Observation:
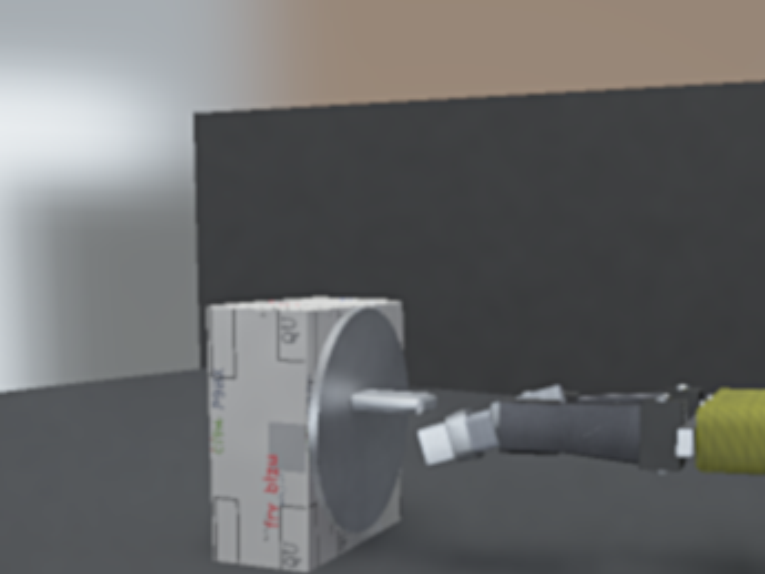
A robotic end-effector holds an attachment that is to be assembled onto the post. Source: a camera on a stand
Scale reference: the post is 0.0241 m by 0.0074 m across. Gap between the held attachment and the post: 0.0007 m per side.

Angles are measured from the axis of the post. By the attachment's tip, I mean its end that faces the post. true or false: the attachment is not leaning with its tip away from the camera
true
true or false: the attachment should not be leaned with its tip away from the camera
false
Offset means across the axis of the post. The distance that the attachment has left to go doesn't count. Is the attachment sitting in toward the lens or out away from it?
in
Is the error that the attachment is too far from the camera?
No
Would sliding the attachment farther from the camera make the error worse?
No
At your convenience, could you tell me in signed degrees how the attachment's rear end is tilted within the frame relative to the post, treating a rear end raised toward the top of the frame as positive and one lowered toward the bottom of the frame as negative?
+20°
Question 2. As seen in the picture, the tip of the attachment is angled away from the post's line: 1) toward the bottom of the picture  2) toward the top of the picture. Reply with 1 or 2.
1
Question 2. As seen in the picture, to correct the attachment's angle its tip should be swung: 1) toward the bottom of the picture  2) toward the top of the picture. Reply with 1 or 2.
2
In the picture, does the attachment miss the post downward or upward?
It misses downward in the picture.
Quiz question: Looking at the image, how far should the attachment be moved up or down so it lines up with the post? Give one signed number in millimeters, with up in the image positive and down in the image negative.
+19.2 mm
